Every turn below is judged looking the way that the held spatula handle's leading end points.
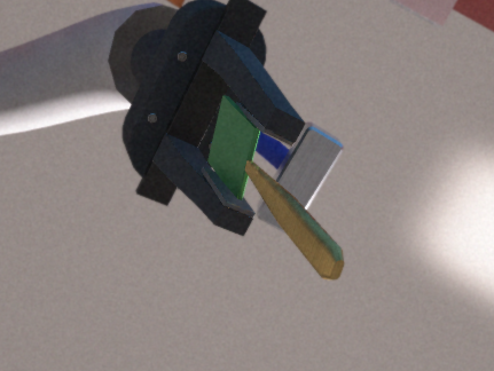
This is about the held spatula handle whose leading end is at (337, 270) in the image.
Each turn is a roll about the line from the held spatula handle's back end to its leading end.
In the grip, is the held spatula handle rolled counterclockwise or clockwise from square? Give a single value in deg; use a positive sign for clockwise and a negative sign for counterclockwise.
16
